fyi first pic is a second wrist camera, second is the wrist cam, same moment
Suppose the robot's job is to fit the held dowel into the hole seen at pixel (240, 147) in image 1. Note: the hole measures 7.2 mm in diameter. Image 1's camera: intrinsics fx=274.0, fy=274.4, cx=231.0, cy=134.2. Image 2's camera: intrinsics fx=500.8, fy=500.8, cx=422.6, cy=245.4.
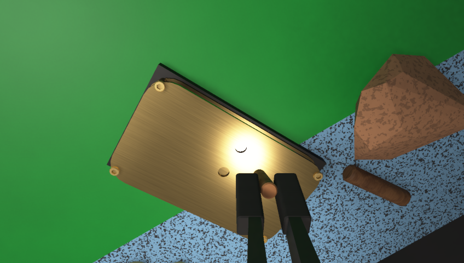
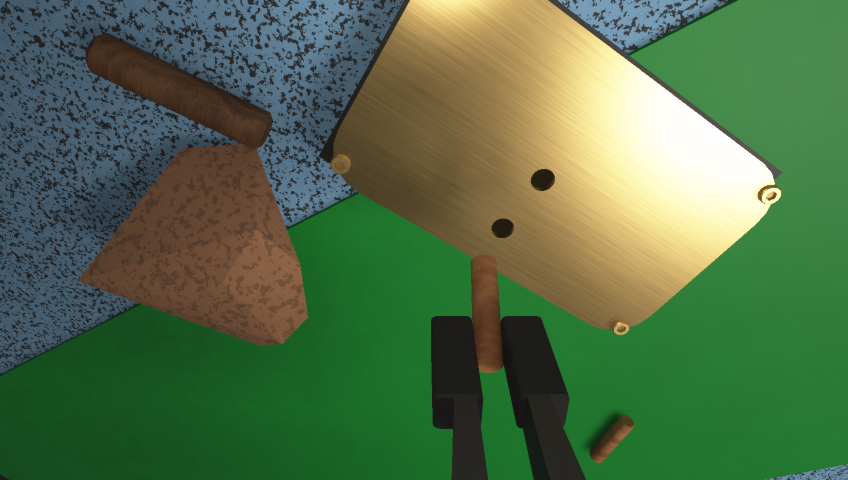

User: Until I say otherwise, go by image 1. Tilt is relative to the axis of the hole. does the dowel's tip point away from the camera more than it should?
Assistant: yes
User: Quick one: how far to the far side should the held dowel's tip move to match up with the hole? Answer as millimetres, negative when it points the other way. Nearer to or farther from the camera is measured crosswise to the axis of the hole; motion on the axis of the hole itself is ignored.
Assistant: -5
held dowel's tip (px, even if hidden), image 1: (259, 175)
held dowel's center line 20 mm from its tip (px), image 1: (265, 184)
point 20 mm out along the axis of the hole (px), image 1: (243, 164)
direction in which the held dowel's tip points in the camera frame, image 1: [-0.04, -0.06, 1.00]
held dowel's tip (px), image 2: (483, 261)
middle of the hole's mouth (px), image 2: (502, 228)
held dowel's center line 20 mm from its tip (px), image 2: (486, 326)
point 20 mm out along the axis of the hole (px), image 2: (509, 262)
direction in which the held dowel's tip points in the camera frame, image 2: [0.04, -0.78, 0.62]
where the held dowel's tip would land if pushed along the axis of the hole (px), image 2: (478, 217)
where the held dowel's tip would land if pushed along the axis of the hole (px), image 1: (253, 153)
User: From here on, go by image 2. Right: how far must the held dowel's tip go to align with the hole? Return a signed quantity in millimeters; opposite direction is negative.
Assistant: 7
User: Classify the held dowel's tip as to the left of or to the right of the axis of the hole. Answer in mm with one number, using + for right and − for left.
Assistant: -7
